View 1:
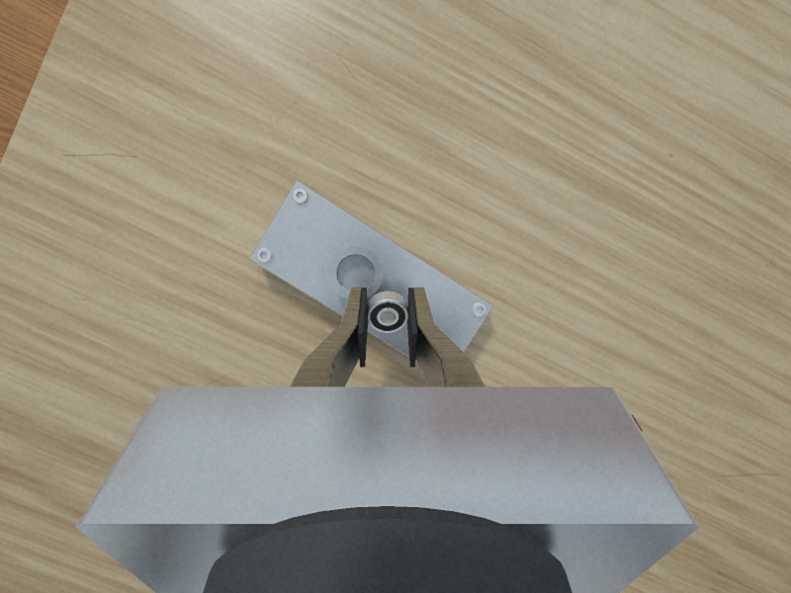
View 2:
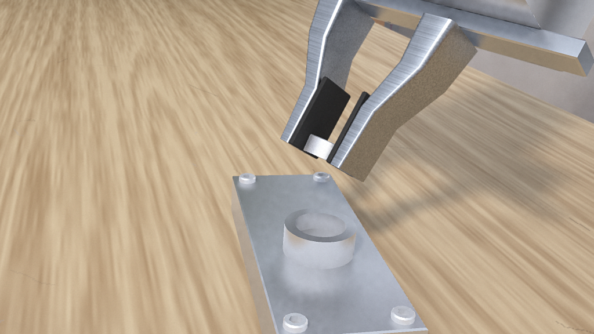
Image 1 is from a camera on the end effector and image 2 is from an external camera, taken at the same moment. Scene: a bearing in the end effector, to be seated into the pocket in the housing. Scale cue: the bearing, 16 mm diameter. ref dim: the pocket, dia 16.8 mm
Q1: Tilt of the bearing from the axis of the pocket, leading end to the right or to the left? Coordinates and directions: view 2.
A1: Left
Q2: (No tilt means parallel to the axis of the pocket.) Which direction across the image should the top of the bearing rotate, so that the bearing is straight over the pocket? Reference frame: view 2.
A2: Left
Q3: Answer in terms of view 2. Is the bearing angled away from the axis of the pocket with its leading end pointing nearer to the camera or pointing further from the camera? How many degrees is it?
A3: Nearer, 22°
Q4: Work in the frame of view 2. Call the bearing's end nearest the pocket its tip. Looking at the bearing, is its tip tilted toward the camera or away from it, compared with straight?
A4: toward
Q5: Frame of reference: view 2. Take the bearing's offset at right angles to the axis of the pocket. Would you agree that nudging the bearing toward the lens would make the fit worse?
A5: No
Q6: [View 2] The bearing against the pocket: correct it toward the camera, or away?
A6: toward the camera
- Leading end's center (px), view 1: (387, 308)
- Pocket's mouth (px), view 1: (355, 273)
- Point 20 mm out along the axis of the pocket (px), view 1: (353, 274)
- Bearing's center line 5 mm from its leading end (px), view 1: (387, 315)
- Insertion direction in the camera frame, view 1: [-0.05, -0.09, 1.00]
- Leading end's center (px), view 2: (324, 159)
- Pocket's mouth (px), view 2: (320, 224)
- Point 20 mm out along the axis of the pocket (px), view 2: (325, 167)
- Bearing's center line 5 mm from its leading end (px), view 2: (330, 146)
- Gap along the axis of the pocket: 15.4 mm
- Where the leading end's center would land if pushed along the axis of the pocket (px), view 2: (320, 199)
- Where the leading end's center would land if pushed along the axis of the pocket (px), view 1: (385, 304)
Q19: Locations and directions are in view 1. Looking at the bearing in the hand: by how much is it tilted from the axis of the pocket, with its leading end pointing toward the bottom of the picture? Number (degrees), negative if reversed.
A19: -29
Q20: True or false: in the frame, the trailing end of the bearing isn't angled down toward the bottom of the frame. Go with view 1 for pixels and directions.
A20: False
